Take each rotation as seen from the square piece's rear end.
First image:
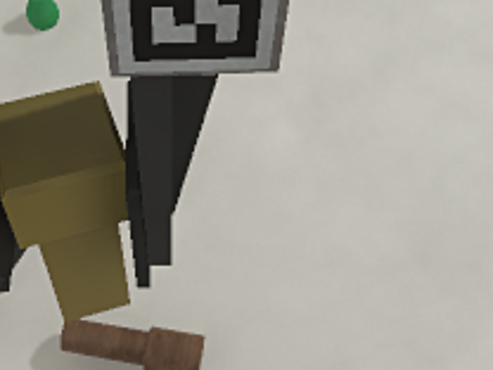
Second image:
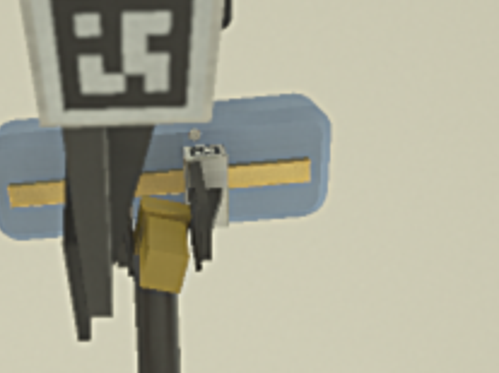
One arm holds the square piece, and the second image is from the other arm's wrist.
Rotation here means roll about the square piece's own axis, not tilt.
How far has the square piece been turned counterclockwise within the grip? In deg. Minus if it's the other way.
16
